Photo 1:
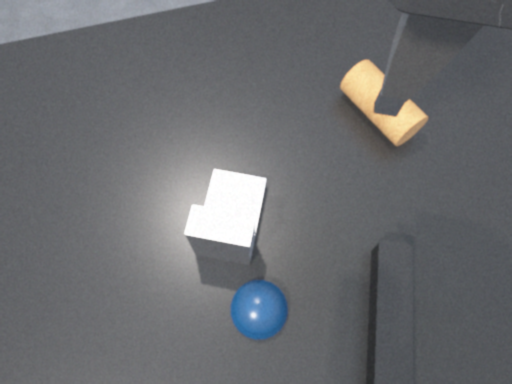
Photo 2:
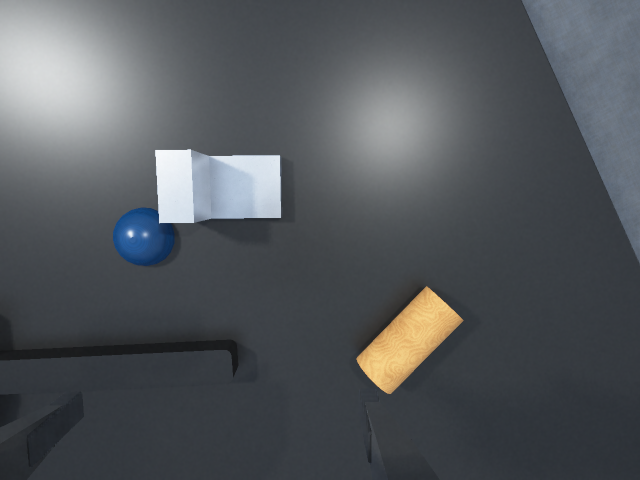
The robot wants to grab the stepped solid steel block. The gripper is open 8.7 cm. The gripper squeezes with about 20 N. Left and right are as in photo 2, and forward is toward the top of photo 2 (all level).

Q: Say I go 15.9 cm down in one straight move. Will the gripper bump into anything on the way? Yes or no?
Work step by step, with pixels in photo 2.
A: Path of the gripper's tip: [221, 402] to [272, 289]
Height above the table: 20.0 cm to 4.1 cm
Nothing is in the way.
Answer: No
